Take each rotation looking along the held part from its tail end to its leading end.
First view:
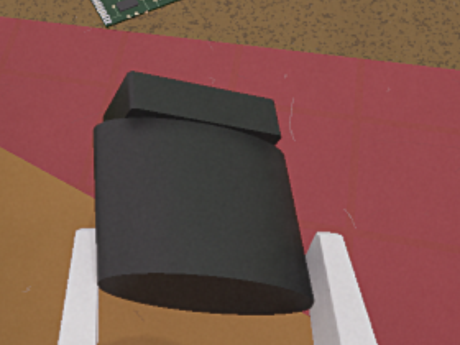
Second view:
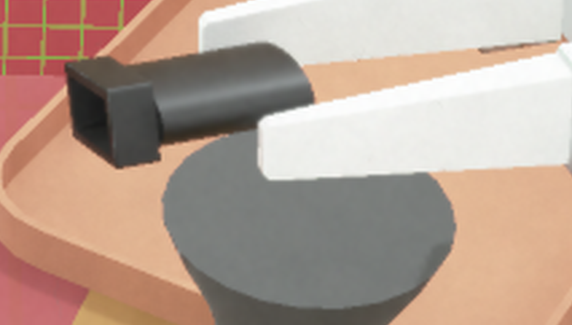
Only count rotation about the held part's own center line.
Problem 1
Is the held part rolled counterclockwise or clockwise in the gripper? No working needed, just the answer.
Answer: Clockwise
